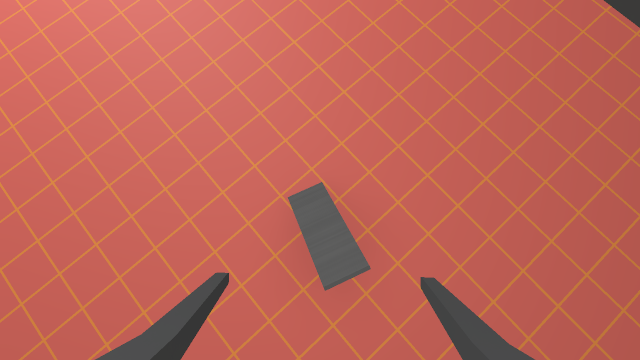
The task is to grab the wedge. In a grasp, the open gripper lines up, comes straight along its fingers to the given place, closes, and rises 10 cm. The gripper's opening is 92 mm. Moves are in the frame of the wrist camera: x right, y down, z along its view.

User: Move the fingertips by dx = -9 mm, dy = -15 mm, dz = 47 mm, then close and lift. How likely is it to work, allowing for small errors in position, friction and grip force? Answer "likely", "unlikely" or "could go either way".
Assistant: likely

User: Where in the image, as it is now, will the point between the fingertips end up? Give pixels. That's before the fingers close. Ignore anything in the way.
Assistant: [309, 232]

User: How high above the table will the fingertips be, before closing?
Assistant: 9 mm

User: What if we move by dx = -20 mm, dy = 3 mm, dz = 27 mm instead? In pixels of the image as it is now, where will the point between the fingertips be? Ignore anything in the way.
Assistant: [288, 268]

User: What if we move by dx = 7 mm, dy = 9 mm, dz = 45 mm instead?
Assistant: [334, 271]

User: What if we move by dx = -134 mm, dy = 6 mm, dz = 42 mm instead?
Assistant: [104, 267]

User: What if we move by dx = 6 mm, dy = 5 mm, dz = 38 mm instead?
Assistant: [334, 267]
